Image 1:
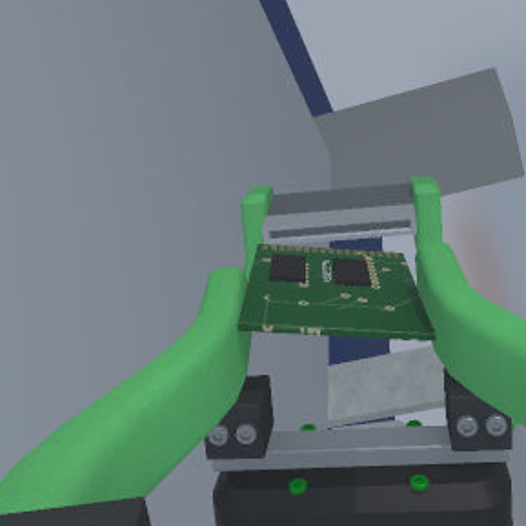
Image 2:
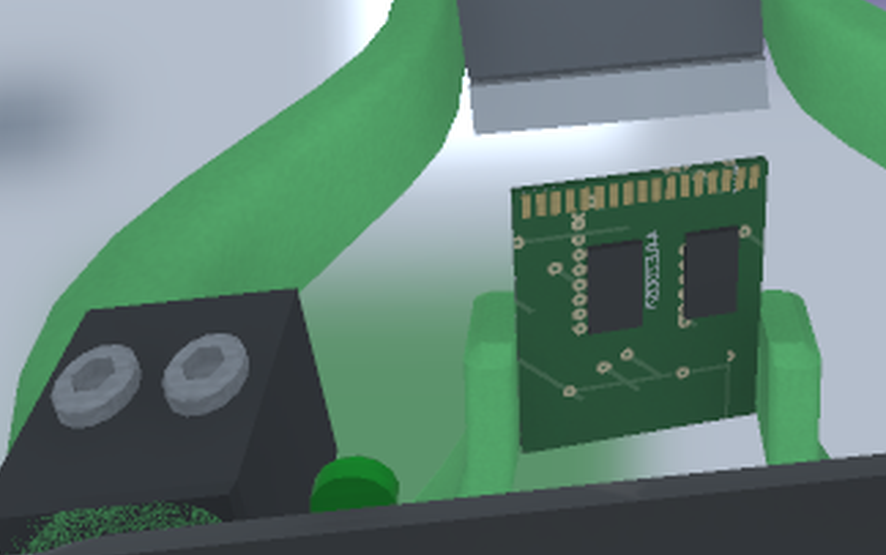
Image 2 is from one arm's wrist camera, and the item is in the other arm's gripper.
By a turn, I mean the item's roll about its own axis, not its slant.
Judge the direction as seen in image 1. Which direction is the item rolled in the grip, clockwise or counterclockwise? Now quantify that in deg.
11° clockwise
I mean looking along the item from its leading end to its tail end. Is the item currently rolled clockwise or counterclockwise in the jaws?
counterclockwise
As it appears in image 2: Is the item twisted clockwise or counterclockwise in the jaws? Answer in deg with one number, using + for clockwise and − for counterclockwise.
-11
